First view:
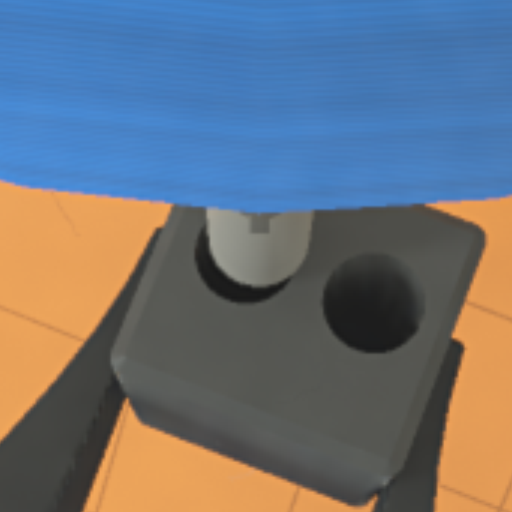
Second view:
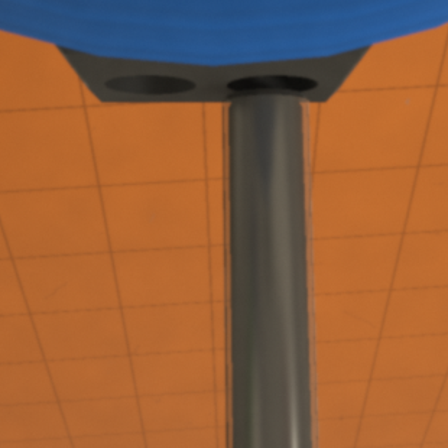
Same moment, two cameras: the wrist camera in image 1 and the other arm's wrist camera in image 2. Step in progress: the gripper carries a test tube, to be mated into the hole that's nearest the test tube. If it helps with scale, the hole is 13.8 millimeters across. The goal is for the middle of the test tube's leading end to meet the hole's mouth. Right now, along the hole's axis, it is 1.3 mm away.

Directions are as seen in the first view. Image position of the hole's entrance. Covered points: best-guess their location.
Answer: (246, 253)

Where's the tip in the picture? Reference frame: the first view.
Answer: (259, 239)

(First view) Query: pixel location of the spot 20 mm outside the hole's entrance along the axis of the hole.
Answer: (247, 215)

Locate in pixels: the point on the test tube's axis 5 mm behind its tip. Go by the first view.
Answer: (259, 229)

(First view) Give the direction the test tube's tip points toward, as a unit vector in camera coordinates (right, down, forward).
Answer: [0.00, 0.19, 0.98]

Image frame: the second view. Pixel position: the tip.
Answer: (264, 96)

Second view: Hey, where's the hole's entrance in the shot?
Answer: (272, 85)

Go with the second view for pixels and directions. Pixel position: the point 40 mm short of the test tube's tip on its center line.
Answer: (270, 368)

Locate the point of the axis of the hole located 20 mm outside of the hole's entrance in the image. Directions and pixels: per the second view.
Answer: (273, 219)

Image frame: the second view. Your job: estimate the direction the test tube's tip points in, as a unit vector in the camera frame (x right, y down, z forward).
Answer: [-0.01, -0.99, 0.15]

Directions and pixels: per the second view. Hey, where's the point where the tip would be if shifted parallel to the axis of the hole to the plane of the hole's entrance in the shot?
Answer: (264, 88)

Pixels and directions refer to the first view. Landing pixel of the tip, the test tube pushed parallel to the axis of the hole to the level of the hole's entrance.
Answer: (259, 241)

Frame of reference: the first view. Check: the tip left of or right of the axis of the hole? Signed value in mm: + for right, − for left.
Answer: 1.7

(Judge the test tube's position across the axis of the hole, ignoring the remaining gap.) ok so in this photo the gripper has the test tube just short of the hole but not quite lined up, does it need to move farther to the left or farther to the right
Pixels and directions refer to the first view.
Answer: farther to the left

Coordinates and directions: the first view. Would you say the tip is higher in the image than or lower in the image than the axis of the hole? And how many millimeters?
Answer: higher, 1.7 mm

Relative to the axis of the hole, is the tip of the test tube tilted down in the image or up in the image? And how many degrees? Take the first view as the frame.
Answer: down, 1°
